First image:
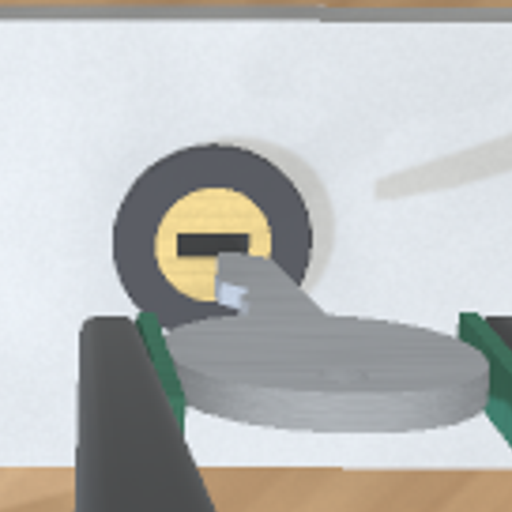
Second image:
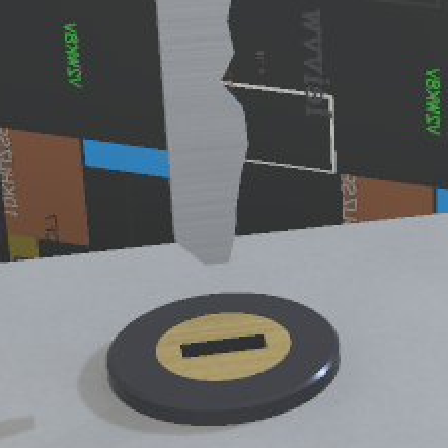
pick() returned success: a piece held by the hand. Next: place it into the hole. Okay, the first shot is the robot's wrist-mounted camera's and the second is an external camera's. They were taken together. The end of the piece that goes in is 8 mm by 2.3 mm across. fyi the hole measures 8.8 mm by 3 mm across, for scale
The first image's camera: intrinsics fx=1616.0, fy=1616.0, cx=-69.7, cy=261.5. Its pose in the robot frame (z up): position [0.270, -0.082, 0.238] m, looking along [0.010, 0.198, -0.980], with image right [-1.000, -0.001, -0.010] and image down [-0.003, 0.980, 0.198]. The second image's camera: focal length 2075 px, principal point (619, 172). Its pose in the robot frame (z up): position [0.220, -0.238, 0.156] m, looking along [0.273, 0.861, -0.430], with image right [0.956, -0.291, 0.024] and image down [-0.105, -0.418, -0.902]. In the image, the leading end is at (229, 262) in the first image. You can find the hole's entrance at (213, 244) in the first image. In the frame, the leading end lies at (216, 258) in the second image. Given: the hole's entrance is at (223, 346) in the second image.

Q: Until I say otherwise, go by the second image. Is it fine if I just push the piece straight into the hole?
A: Yes. It's lined up and straight, so push it straight in.
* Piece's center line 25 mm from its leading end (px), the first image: (271, 311)
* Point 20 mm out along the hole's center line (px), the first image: (242, 279)
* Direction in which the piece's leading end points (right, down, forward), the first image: [0.01, -0.20, 0.98]
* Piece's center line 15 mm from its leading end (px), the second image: (207, 126)
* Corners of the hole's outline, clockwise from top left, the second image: (179, 344), (263, 333), (267, 347), (183, 358)
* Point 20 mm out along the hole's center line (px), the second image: (212, 175)
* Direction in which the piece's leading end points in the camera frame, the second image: [-0.02, 0.90, 0.43]
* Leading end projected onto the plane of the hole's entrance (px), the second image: (221, 345)
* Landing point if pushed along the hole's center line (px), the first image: (214, 245)
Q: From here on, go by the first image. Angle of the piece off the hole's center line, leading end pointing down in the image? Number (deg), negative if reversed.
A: 0
